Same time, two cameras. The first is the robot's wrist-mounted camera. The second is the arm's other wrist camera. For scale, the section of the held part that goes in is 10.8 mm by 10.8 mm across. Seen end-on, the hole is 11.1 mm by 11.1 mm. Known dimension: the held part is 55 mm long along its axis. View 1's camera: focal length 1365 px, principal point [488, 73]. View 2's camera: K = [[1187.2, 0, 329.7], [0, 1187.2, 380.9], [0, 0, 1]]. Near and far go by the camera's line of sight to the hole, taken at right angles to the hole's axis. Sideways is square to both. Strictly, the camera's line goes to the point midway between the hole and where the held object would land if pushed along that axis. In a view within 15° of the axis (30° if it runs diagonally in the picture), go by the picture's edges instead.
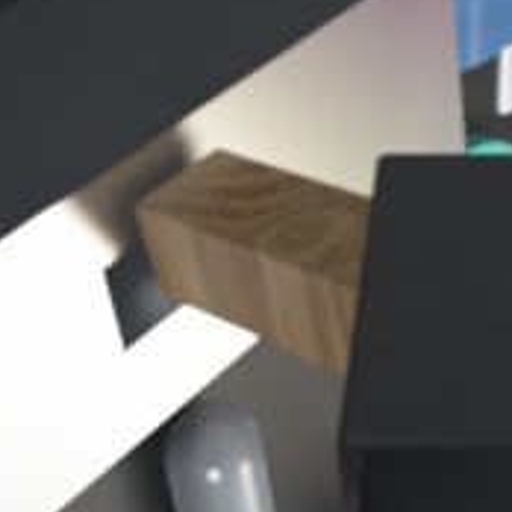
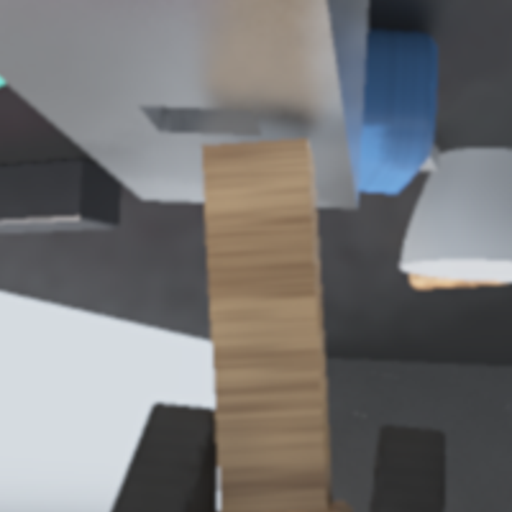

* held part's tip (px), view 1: [190, 221]
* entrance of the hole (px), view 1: [155, 280]
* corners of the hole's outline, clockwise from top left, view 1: [99, 269], [186, 205], [205, 290], [123, 355]
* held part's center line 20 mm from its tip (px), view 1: [343, 279]
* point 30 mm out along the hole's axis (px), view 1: [392, 405]
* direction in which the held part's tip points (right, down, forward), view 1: [-0.80, -0.19, 0.57]
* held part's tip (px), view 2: [260, 153]
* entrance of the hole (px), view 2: [202, 121]
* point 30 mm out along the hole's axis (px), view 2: [187, 413]
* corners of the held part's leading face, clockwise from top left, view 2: [201, 145], [307, 138], [313, 160], [216, 166]
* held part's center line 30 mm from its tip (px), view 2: [275, 436]
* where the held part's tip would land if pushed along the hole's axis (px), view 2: [261, 132]
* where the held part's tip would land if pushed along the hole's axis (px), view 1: [174, 214]
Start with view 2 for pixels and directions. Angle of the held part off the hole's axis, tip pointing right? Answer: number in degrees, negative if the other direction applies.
-6
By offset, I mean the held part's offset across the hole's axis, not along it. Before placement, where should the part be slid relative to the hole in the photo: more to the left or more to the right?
It should be slid more to the left.
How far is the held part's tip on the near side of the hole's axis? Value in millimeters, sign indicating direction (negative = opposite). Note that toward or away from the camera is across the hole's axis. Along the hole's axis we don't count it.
-3.1
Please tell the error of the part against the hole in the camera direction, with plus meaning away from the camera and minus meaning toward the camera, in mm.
+3.1 mm
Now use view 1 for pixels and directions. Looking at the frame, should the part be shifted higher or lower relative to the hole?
Lower
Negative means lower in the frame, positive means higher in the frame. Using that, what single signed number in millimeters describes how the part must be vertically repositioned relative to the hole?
-6.5 mm
